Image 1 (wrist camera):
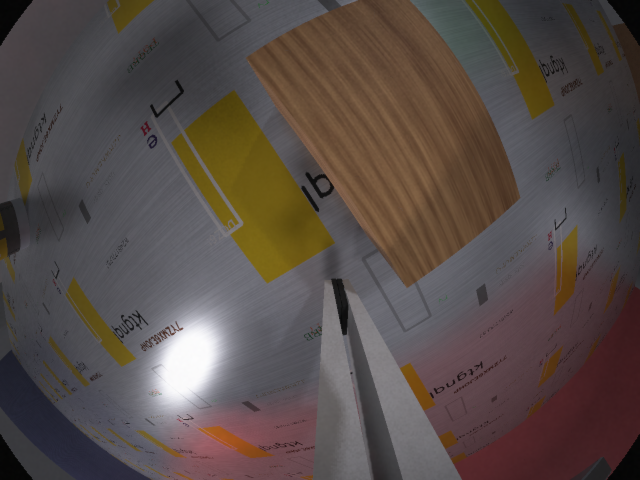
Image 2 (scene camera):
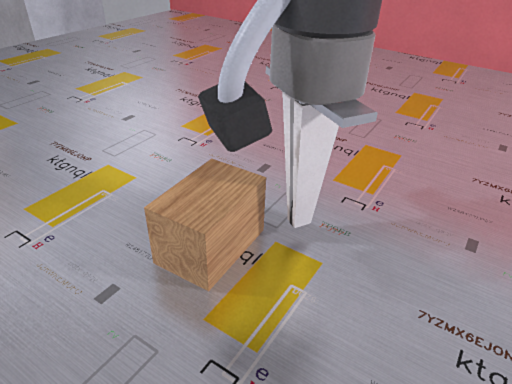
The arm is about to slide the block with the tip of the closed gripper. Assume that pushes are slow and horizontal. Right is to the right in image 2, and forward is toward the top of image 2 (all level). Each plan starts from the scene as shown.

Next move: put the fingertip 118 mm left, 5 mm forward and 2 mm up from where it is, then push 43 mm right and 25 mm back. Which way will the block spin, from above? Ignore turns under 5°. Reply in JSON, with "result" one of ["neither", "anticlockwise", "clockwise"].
{"result": "anticlockwise"}

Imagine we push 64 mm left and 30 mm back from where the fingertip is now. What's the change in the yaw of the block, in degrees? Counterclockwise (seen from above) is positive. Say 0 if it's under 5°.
-12

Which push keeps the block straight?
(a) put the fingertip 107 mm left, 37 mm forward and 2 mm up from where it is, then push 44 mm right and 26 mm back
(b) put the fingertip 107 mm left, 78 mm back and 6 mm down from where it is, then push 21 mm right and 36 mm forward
(b)
